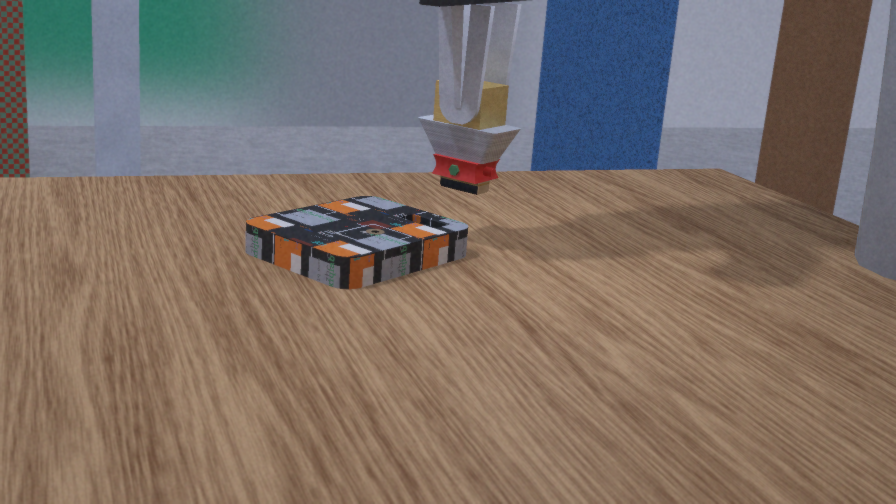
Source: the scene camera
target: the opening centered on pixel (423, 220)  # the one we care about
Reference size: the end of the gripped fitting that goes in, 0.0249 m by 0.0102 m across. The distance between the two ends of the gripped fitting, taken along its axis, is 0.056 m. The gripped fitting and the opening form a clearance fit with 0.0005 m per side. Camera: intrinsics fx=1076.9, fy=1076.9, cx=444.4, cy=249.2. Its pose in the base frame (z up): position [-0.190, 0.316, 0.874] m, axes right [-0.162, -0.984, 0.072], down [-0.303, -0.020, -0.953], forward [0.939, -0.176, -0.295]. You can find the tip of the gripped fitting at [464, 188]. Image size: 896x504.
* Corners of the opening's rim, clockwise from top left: [398, 216], [412, 212], [449, 224], [435, 227]
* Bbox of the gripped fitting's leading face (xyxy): [440, 183, 487, 194]
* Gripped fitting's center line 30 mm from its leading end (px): [468, 132]
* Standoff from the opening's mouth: 14.0 mm
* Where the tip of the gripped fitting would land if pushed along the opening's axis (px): [461, 214]
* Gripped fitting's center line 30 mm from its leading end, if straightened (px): [468, 132]
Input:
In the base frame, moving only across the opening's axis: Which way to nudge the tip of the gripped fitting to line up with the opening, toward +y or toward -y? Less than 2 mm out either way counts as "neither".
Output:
+y
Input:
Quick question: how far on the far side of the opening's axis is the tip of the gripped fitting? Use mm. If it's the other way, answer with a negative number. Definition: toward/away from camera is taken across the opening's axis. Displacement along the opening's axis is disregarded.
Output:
16.7
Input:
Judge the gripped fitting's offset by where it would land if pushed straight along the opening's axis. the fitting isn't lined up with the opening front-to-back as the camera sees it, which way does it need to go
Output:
forward, toward the camera
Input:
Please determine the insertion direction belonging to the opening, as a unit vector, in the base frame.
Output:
[0.00, 0.00, -1.00]
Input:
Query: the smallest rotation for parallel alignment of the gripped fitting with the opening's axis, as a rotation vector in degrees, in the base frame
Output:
[0, 0, 0]
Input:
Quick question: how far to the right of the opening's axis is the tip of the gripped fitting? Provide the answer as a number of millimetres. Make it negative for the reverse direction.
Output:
19.8
